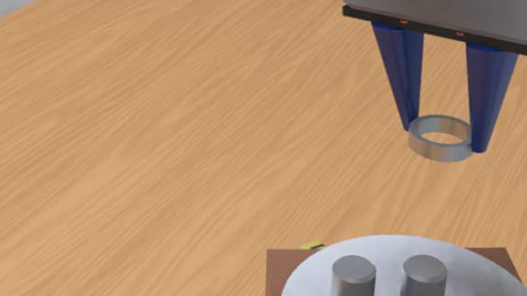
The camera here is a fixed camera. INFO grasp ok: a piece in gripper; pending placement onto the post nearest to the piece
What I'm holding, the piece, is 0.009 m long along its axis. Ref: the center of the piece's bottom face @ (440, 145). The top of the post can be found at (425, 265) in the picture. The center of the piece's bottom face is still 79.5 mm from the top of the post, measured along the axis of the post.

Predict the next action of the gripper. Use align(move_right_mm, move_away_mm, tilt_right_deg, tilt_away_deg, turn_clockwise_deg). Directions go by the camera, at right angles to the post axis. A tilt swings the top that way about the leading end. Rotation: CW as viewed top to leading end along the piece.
align(-0.5, -0.8, 0, 0, 0)
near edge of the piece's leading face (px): (438, 161)
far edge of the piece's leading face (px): (442, 129)
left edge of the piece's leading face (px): (407, 140)
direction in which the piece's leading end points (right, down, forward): [-0.02, 0.92, 0.40]
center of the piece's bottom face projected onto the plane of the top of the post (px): (426, 265)
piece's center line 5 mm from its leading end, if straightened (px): (441, 137)
